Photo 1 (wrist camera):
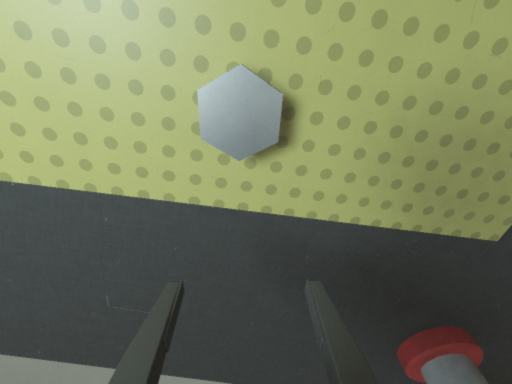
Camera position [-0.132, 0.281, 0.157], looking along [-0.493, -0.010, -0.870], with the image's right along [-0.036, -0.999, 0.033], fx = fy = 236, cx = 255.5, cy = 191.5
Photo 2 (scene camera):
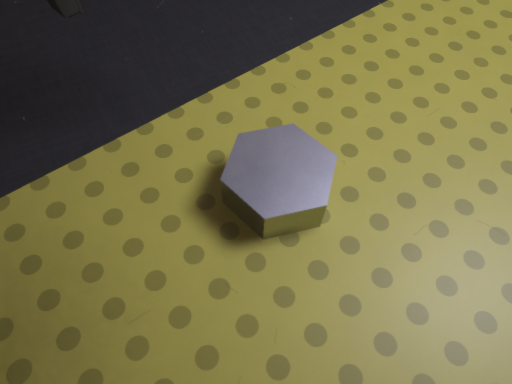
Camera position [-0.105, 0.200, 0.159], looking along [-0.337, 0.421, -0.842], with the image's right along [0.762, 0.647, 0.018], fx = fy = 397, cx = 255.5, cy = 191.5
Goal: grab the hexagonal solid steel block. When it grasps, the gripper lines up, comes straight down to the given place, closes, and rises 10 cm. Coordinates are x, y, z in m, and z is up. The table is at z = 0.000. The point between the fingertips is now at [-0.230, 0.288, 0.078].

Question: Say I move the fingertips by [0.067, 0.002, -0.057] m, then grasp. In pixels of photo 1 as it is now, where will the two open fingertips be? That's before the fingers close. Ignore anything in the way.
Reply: [181, 119] and [288, 121]

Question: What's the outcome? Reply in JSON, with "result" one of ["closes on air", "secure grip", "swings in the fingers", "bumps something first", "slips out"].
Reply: {"result": "closes on air"}
